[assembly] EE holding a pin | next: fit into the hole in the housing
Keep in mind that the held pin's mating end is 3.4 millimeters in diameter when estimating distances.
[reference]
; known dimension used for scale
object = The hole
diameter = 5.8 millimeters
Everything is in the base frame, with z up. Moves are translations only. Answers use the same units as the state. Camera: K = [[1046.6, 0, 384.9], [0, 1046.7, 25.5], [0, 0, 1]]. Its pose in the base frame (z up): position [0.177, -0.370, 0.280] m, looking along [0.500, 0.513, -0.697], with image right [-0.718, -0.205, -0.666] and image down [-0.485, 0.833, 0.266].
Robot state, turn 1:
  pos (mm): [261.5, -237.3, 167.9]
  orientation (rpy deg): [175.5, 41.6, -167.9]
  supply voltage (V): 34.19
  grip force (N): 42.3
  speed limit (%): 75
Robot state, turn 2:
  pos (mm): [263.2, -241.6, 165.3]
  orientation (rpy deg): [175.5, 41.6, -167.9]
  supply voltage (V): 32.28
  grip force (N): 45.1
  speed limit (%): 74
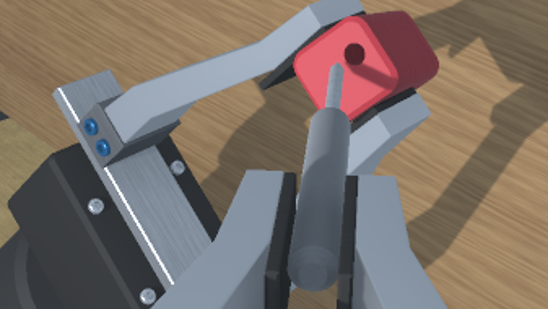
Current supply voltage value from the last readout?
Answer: 32.28 V
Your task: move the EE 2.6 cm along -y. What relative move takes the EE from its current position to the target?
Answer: [0.0, -26.0, 0.0]
